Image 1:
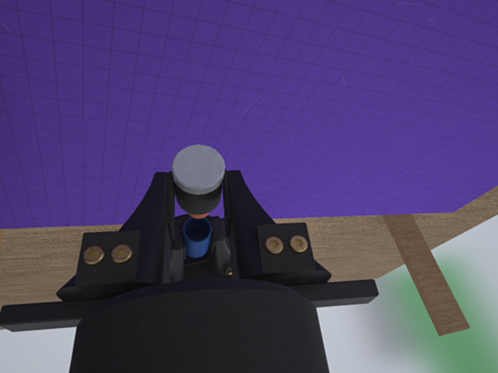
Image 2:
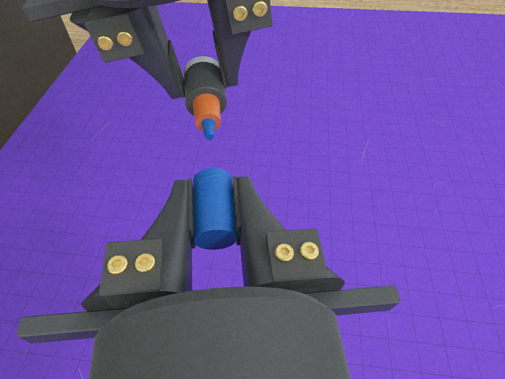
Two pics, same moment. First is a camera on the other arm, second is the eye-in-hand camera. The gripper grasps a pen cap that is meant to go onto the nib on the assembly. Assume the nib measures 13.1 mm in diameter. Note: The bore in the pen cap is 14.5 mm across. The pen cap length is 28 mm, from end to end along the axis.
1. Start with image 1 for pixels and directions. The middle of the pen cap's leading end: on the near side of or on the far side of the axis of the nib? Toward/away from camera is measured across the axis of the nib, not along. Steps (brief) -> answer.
Image 1: leading end at (197, 228), nib at (198, 214)
Image 2: leading end at (212, 179), nib at (209, 137)
Let g be the gap along the axis, d the offset away from image 1's camera, and s the offset to the right in image 1
s ≈ -0.8 mm
In image 1 it looks 7.9 mm out along the axis: 0.41 g - 0.91 d = 7.9
In image 2 it looks 17.7 mm out along the axis: 0.72 g + 0.69 d - 0.12 s = 17.7
Solving: g = 22.9 mm, d = 1.6 mm
Answer: far side
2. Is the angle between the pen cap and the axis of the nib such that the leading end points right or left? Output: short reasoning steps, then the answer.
Leading end at (197, 228)
20 mm back along its center line: (196, 240)
If it were straight, that would be at (197, 241)
The difference has a component of 1.3 px left
At about 1.64 px/mm, that's 1.3 / 1.64 = 0.8 mm
Its rear end leans asin(0.8 / 20) = 2° that way, so its leading end points right
Answer: right
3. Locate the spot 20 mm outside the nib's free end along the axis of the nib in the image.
(198, 229)
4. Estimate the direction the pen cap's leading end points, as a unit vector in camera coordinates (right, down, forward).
[0.16, -0.48, -0.86]
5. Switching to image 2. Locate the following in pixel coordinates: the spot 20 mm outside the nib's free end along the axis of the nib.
(213, 171)
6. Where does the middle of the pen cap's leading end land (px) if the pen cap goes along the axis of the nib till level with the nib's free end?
(208, 139)
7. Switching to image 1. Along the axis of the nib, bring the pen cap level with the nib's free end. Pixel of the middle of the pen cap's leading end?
(197, 212)
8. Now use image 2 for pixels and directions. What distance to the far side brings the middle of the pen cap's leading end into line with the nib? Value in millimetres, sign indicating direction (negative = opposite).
-1.7
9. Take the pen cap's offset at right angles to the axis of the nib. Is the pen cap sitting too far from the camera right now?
Yes
